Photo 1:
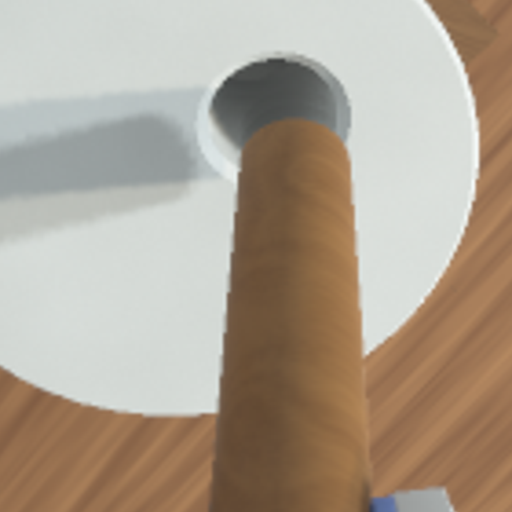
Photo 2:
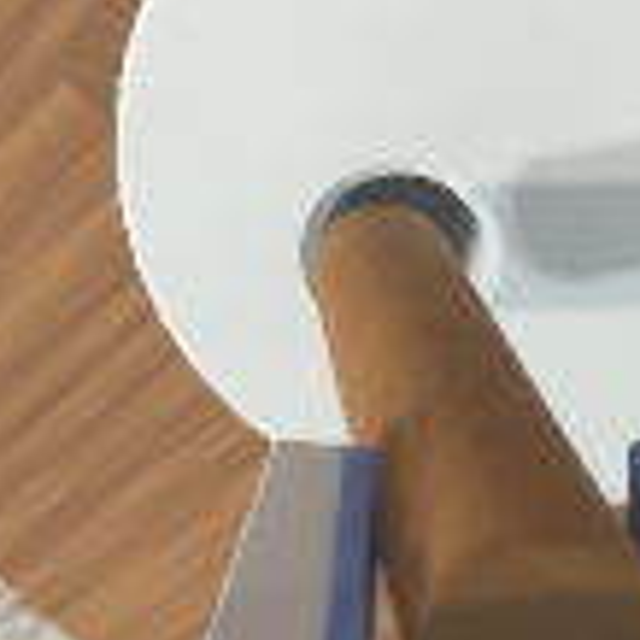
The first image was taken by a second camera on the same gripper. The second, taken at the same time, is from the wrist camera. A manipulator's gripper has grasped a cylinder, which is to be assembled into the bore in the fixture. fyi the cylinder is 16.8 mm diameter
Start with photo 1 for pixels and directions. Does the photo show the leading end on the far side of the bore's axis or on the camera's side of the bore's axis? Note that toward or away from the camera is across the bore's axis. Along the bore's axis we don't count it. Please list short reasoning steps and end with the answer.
Photo 1: leading end at [295, 166], bore at [274, 123]
Photo 2: leading end at [383, 273], bore at [400, 257]
Let g be the gap along the axis, d the offset away from photo 1's camera, and s the offset to the right in photo 1
s ≈ 1.3 mm
In photo 1 it looks 7.1 mm out along the axis: 0.45 g + 0.89 d - 0.01 s = 7.1
In photo 2 it looks 2.0 mm out along the axis: 0.33 g - 0.9 d + 0.27 s = 2.0
Solving: g = 11.3 mm, d = 2.3 mm
Answer: far side
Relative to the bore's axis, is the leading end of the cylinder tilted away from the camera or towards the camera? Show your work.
If it were straight, the cylinder would be seen about 30° from end-on
It's seen about 33° from end-on
Its rear end leans 33 - 30 = 3° away from the camera, so its leading end points towards the camera
Answer: towards
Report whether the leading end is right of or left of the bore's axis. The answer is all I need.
right
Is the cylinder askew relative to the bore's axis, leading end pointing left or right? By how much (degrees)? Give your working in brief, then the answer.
Leading end at [295, 166]
50 mm back along its center line: [292, 409]
If it were straight, that would be at [355, 384]
The difference has a component of 67.7 px left
At about 9.01 px/mm, that's 67.7 / 9.01 = 7.5 mm
Its rear end leans asin(7.5 / 50) = 9° that way, so its leading end points right
Answer: 9 degrees right
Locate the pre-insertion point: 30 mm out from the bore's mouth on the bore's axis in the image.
[300, 221]
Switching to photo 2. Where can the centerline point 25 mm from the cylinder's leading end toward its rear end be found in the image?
[410, 339]
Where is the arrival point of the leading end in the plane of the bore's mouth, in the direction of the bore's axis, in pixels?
[385, 242]
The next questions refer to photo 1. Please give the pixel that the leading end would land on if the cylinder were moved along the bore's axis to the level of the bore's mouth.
[285, 133]
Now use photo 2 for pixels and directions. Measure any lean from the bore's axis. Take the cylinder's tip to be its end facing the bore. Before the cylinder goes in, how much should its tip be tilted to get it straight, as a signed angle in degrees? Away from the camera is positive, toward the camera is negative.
-5°
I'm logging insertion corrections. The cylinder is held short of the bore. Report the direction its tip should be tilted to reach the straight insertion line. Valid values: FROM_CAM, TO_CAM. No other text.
TO_CAM
